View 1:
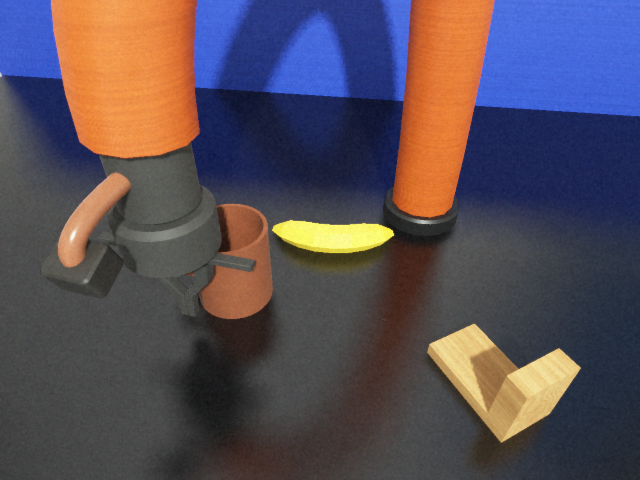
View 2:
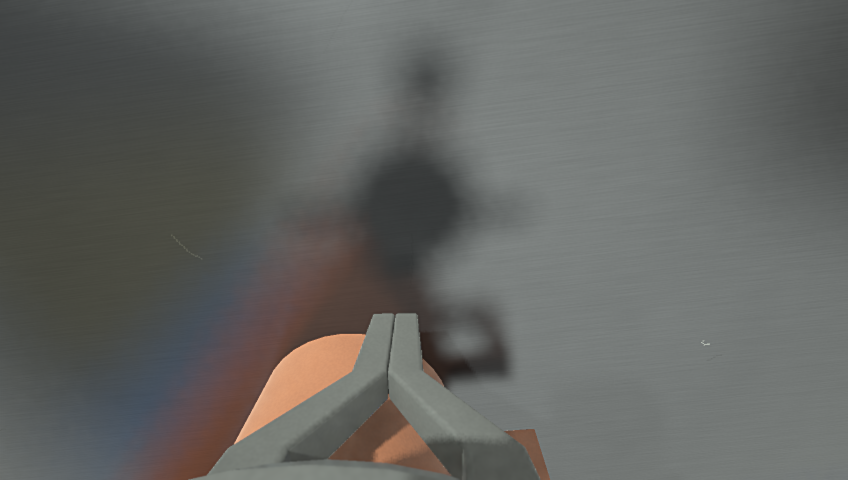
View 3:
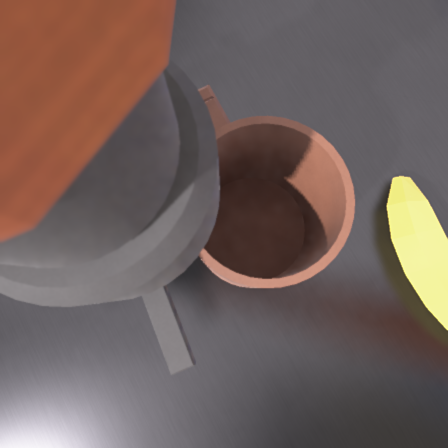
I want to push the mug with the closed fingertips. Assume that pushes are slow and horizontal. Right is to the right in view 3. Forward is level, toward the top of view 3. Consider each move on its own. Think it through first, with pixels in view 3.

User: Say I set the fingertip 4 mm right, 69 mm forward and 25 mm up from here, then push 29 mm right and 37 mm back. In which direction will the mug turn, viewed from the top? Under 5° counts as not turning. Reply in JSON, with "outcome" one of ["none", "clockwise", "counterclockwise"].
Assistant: Center of mass: (250, 209)
Path: (159, 92) to (213, 159)
Looking along the push, its line passes 1 mm right of the center of mass.
That leaves almost no lever to turn it.
Answer: {"outcome": "none"}

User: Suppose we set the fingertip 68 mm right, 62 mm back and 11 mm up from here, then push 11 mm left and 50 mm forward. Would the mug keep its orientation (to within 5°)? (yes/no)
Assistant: Center of mass: (250, 209)
Path: (283, 347) to (259, 249)
Looking along the push, its line passes 1 mm left of the center of mass.
That leaves almost no lever to turn it.
Answer: yes
